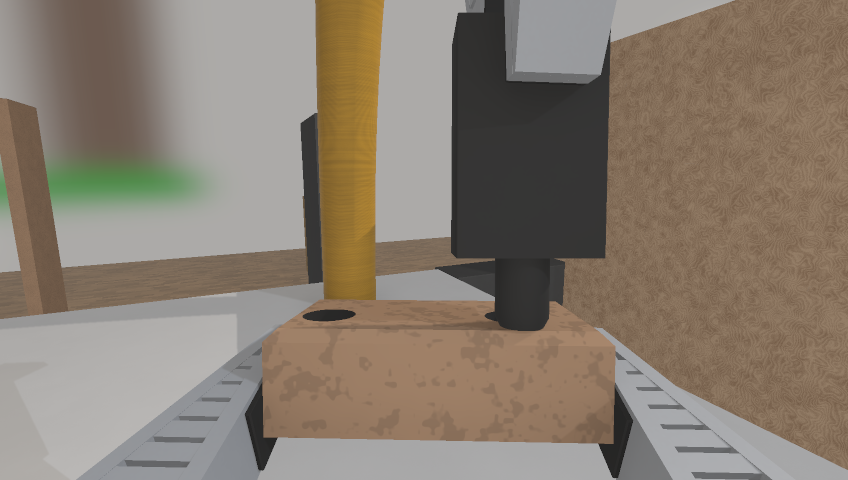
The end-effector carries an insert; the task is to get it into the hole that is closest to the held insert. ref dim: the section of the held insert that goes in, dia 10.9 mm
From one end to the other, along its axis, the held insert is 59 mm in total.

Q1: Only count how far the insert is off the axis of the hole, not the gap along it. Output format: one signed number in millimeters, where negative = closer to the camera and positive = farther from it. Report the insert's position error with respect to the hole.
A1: -7.9
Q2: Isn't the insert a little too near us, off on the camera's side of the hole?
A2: Yes
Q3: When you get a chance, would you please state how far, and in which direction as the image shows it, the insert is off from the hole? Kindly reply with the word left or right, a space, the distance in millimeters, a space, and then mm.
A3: right 2.2 mm
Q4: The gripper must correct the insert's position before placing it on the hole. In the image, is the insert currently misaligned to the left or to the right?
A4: To the right
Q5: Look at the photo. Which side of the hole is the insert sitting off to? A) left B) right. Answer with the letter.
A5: B
